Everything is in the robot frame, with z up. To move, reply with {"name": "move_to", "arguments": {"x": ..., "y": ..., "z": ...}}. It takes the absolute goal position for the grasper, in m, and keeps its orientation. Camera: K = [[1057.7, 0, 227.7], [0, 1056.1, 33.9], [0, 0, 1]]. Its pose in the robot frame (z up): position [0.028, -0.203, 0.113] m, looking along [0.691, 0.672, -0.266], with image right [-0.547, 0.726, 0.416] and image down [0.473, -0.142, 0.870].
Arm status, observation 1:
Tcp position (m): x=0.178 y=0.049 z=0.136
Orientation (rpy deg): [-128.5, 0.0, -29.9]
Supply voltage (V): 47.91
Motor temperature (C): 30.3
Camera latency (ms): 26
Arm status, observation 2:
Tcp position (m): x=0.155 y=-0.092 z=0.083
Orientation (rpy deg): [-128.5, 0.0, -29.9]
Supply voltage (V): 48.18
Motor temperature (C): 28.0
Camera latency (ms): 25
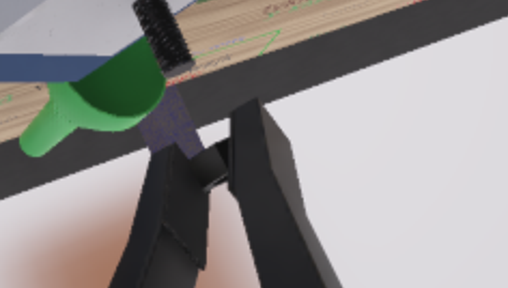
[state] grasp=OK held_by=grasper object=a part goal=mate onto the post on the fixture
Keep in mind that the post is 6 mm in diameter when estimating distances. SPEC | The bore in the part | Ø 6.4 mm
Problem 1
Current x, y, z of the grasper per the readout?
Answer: x=0.155 y=-0.092 z=0.083

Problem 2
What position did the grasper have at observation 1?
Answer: x=0.178 y=0.049 z=0.136

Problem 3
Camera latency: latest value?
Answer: 25 ms
